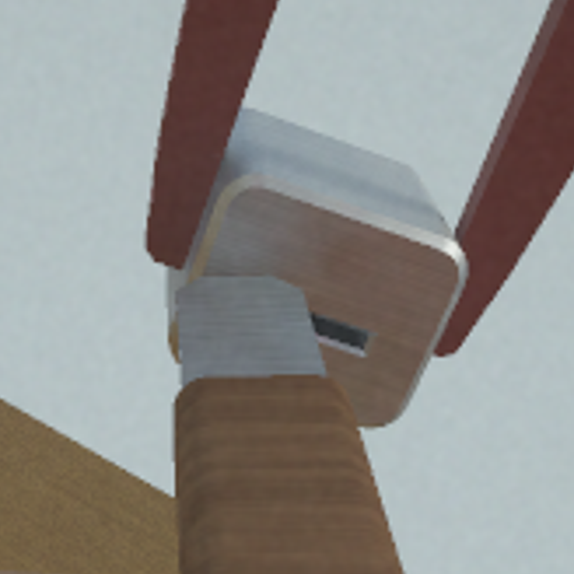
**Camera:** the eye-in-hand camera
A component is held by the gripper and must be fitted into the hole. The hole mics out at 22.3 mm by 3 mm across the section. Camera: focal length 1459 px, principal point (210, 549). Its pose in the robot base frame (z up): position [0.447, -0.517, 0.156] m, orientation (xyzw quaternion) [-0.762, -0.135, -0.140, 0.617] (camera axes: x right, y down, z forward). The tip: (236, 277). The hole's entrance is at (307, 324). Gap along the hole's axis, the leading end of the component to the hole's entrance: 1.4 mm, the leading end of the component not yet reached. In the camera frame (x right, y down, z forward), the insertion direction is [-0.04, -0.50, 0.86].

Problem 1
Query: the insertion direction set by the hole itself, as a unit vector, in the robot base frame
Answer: [-0.18, 0.94, 0.27]

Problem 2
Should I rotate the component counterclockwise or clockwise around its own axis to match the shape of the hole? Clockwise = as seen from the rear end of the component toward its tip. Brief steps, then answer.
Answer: Across its tip, its midline runs from (201, 278) to (271, 277)
Matched to the hole, that would run from (203, 266) to (268, 288)
So it's rolled about 20° counterclockwise
So: clockwise

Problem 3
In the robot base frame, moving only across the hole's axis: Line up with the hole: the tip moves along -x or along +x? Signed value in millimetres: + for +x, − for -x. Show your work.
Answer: Move right ≈ 10.2 mm, along [0.83, 0.00, 0.56]
Move to the far side ≈ 11.3 mm, along [0.53, 0.33, -0.78]
x: 10.2 × 0.83 + 11.3 × 0.53 = 14.5 mm
So: +14.5

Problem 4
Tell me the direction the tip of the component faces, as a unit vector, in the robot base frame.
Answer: [-0.19, 0.95, 0.26]

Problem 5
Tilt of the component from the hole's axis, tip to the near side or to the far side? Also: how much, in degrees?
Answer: far side, 1°

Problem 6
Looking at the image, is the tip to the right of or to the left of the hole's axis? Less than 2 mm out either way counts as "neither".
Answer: left

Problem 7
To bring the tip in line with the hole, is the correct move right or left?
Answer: right

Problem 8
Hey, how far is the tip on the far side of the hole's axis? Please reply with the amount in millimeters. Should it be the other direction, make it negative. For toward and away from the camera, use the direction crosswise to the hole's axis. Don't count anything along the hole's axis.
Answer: -11.3

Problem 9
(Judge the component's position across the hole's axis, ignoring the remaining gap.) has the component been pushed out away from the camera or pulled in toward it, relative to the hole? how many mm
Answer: pulled in toward the camera, 11.3 mm
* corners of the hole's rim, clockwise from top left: (249, 295), (370, 336), (363, 351), (243, 311)
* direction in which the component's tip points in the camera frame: [-0.04, -0.50, 0.87]
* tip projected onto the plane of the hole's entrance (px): (235, 274)
